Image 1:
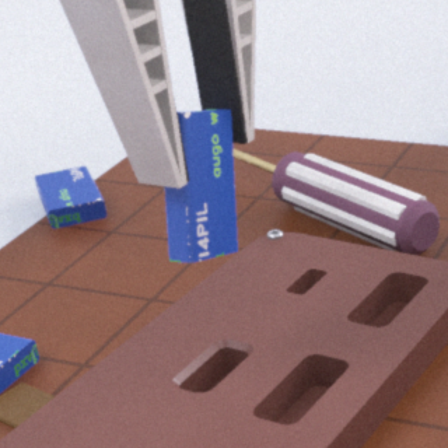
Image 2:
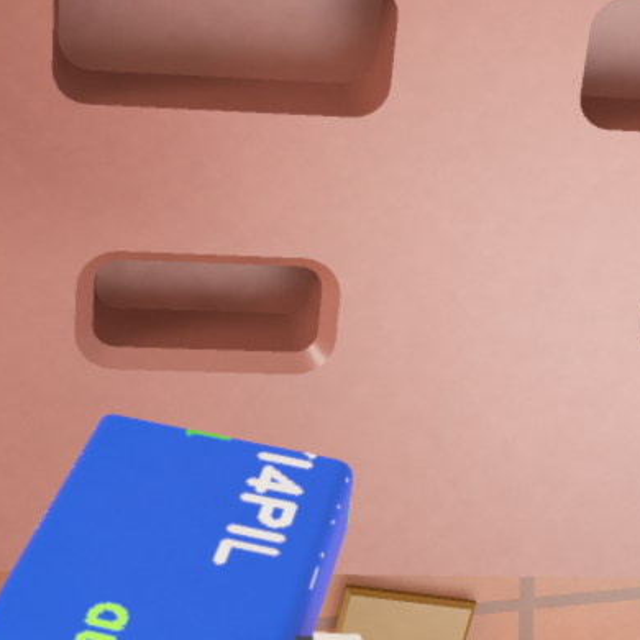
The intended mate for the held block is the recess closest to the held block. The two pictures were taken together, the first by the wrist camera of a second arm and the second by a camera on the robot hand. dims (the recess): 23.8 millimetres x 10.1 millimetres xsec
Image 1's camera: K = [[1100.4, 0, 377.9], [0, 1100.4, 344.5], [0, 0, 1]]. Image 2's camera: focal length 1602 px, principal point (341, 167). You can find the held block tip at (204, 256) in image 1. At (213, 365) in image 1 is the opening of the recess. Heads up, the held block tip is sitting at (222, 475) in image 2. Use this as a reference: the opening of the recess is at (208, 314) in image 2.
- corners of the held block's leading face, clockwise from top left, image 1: (167, 261), (216, 249), (240, 251), (191, 263)
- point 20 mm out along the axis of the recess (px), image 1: (204, 304)
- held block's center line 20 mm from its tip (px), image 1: (200, 180)
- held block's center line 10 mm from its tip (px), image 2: (187, 553)
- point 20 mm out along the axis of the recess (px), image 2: (214, 410)
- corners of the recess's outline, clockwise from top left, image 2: (94, 265), (325, 274), (317, 360), (90, 353)
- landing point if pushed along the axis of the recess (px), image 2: (209, 290)
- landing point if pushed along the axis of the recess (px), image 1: (221, 367)
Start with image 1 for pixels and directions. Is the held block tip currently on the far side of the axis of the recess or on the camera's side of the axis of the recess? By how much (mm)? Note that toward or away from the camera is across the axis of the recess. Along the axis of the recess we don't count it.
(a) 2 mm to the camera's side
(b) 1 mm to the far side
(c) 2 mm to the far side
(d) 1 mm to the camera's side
a
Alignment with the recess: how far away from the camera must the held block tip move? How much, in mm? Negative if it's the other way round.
2
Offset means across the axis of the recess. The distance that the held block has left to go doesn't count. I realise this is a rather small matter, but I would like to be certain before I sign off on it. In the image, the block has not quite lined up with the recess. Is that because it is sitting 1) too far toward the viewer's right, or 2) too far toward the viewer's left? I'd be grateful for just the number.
1
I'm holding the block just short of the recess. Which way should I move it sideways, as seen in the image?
Left.
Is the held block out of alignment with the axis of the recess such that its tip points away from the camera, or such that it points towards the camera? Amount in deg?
18.4° towards
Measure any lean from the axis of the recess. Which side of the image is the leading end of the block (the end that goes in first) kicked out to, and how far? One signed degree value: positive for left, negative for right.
5.4°
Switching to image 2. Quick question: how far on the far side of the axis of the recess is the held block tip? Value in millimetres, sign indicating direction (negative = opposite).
-3
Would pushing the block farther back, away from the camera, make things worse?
No
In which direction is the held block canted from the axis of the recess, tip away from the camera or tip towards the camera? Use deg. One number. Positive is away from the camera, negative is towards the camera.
-5.3
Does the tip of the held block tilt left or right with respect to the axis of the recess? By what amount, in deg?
18.4° right
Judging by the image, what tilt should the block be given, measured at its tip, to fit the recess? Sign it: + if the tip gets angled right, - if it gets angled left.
-18.4°
